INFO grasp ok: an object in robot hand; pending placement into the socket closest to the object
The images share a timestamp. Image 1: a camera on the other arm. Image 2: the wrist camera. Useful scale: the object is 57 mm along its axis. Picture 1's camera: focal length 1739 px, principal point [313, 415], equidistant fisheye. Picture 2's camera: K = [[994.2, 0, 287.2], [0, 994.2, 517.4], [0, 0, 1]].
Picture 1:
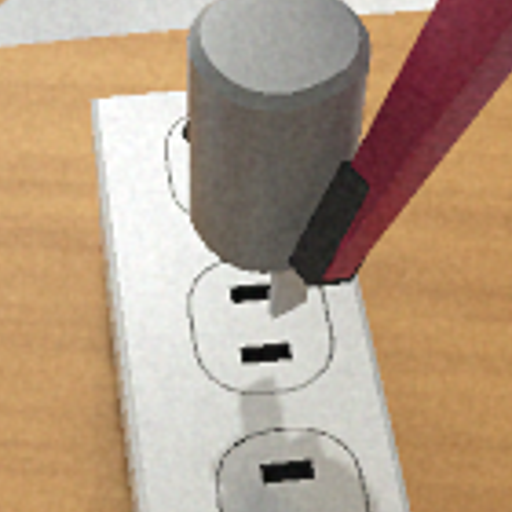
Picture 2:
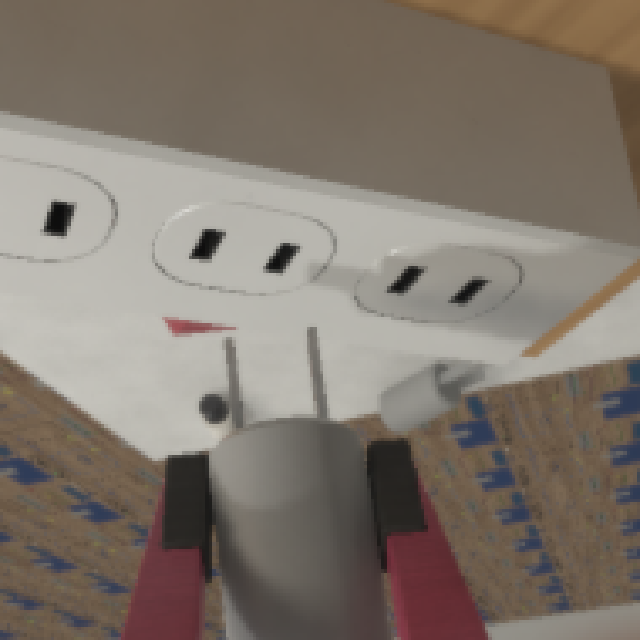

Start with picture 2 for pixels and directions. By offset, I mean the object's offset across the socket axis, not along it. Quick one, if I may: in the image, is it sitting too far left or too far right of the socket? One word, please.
right
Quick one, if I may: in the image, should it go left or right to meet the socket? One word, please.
left
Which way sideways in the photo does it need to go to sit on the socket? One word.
left
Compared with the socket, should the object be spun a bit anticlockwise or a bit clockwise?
clockwise
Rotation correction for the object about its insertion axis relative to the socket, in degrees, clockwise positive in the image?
+24
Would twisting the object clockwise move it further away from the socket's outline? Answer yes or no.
No
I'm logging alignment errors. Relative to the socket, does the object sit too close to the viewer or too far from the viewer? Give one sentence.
It sits too far from the viewer.
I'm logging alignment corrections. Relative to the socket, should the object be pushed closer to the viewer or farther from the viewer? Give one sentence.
It should be pushed closer to the viewer.
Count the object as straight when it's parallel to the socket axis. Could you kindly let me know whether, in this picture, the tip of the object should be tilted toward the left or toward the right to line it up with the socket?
The tip should be tilted toward the right.
